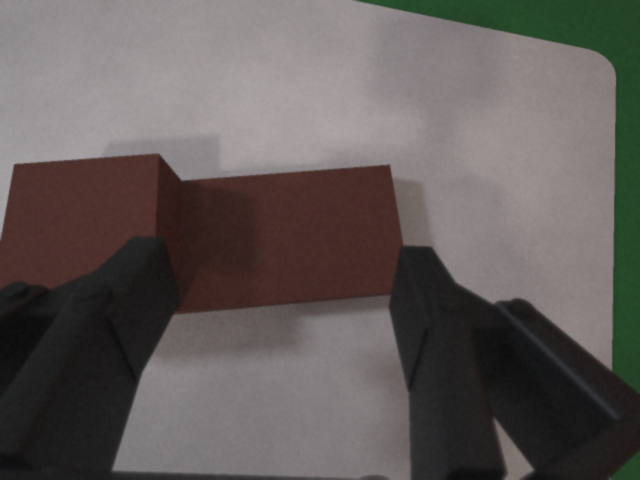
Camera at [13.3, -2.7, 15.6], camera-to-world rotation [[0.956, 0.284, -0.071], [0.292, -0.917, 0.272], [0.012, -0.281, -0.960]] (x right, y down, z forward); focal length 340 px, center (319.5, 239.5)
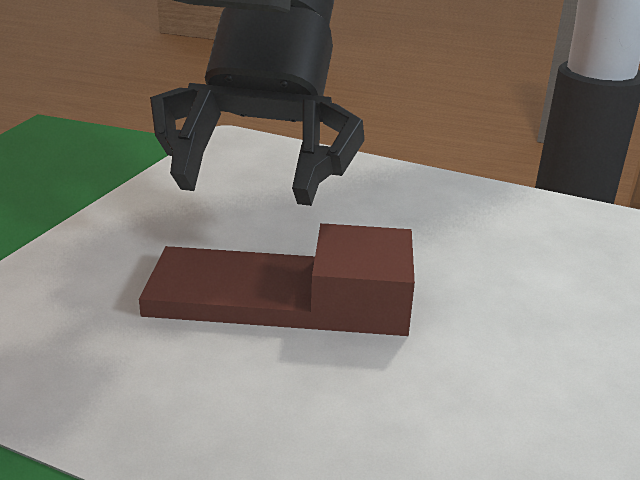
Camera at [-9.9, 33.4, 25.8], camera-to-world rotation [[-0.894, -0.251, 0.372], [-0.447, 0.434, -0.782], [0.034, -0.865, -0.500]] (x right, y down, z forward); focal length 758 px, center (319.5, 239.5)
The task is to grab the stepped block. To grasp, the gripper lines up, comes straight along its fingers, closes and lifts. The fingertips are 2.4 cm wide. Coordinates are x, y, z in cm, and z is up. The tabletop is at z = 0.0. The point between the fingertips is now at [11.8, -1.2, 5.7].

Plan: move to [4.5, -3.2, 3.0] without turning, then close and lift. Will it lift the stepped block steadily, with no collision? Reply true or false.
true
